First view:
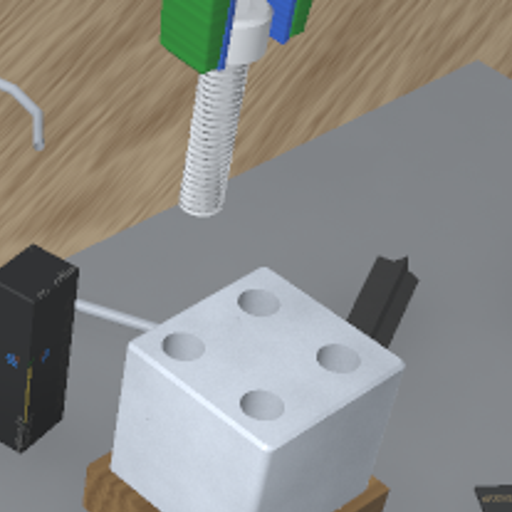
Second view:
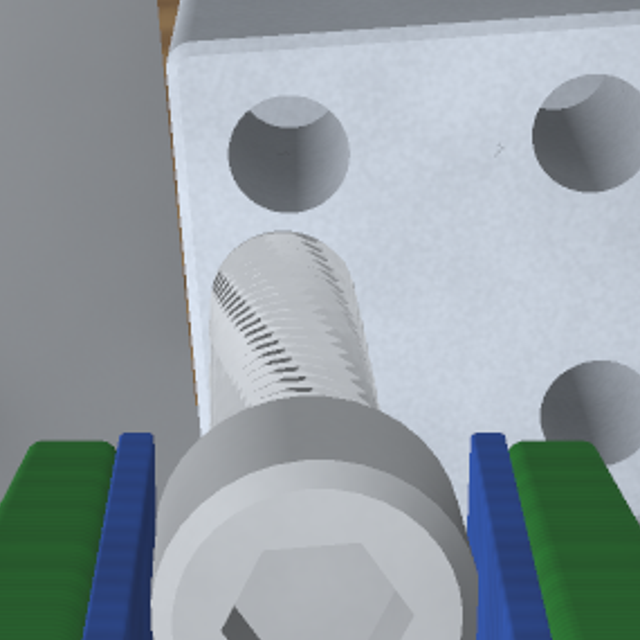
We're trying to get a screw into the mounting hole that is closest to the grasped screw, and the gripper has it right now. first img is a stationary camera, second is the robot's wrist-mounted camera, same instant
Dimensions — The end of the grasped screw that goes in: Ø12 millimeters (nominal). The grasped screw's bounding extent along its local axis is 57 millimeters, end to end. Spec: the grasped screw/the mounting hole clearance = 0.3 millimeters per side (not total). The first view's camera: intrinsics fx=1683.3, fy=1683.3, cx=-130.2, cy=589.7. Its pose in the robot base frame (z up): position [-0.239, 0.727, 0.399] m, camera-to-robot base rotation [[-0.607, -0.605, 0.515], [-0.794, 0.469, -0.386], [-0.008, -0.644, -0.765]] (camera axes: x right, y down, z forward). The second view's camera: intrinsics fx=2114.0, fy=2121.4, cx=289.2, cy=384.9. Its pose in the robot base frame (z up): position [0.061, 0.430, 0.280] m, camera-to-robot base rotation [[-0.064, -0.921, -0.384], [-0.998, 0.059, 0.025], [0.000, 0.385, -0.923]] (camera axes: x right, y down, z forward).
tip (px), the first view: [200, 204]
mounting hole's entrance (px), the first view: [183, 346]
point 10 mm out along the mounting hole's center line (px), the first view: [188, 320]
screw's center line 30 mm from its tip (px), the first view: [217, 105]
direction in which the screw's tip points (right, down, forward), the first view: [0.00, 0.68, 0.73]
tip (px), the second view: [282, 298]
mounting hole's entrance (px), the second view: [289, 154]
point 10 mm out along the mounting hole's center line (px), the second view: [289, 183]
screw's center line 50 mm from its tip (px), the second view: [311, 565]
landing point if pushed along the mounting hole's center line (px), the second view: [283, 132]
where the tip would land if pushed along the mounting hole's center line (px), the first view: [176, 342]

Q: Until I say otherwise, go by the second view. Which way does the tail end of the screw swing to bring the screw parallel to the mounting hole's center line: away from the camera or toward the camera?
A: away

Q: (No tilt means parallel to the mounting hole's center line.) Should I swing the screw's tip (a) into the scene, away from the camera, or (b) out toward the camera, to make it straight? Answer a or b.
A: b

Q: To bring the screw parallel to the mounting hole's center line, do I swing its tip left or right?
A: right

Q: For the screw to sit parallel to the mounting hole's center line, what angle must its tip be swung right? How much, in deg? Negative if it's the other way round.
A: 2

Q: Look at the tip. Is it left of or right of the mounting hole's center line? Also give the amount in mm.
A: left, 1 mm

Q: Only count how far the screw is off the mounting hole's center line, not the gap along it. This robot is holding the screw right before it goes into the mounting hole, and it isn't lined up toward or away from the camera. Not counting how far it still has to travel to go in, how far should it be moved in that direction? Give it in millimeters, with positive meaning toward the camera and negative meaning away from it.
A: -2 mm
